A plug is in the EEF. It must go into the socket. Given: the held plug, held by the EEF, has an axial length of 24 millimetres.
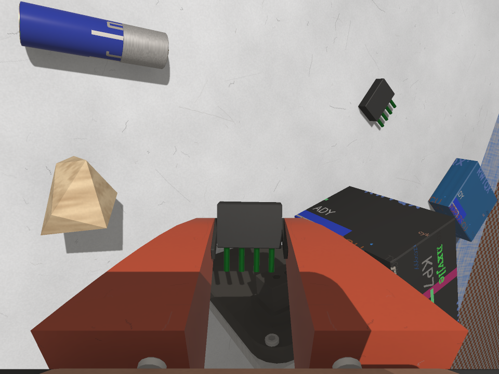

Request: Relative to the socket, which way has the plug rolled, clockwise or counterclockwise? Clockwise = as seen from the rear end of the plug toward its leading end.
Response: Clockwise
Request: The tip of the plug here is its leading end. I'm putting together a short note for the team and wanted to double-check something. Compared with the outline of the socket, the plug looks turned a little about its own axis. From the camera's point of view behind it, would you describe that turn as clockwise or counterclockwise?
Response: Clockwise
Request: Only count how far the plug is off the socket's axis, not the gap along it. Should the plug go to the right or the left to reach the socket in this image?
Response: The right
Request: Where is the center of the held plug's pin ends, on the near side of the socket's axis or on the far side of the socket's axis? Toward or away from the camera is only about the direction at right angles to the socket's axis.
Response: Near side
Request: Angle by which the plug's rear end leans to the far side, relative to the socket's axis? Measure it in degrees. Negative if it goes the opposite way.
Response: 13
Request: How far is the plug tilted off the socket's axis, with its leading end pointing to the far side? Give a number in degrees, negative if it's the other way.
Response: -13
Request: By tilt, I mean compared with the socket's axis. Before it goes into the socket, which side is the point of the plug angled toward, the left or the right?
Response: It's angled toward the left.
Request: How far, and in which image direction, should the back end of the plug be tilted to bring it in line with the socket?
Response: 5° to the left
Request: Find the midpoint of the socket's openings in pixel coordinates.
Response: (293, 269)
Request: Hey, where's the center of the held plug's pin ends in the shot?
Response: (248, 271)
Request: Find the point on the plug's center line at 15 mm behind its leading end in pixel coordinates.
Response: (249, 227)
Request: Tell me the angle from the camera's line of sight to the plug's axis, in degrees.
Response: 72
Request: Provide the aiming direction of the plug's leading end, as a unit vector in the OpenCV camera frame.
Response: [-0.01, 1.00, 0.08]
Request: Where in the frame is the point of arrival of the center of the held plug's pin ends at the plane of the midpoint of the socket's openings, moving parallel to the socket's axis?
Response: (250, 292)
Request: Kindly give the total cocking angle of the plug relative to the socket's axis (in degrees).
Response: 14
